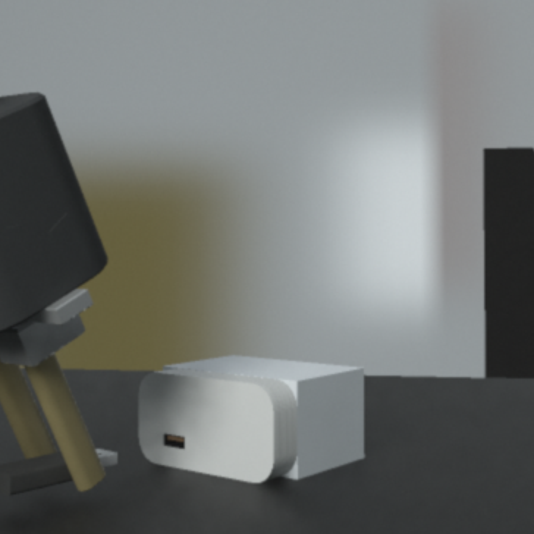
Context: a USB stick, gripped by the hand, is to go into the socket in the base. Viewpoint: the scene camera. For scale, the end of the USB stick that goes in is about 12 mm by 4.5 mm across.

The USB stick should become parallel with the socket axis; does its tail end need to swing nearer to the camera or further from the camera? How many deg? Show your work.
If it were straight, the USB stick would be seen about 52° from end-on
It's seen about 54° from end-on
Its tail end leans 54 - 52 = 2° further from the camera, so its tip points nearer to the camera
So: 2° nearer

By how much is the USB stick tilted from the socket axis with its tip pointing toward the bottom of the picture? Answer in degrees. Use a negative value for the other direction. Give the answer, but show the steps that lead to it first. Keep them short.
Tip at (107, 456)
30 mm back along its center line: (39, 472)
If it were straight, that would be at (40, 472)
The difference has a component of 0.8 px toward the top of the picture
At about 2.83 px/mm, that's 0.8 / 2.83 = 0.3 mm
Its tail end leans asin(0.3 / 30) = 1° that way, so its tip points toward the bottom of the picture
So: 1

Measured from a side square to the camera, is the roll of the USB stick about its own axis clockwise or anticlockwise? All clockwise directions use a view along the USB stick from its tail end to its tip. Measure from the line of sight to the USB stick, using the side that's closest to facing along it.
clockwise
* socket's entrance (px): (174, 441)
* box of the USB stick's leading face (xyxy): [98, 448, 117, 464]
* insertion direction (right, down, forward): [0.58, 0.02, 0.81]
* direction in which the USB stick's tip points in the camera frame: [0.61, 0.02, 0.79]
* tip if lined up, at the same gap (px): (109, 456)
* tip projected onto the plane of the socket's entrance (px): (172, 441)
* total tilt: 2°
